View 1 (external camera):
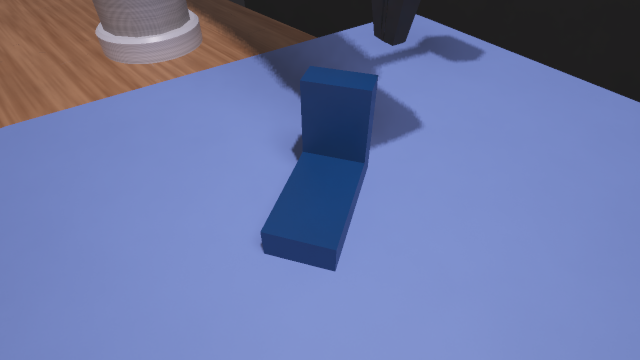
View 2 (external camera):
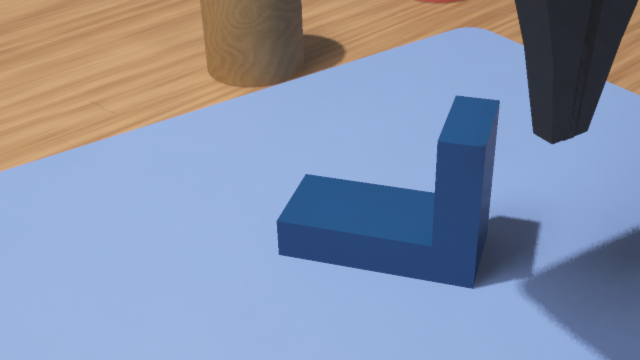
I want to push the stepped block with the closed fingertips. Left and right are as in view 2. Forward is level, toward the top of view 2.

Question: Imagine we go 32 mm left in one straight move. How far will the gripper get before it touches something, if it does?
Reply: All the way
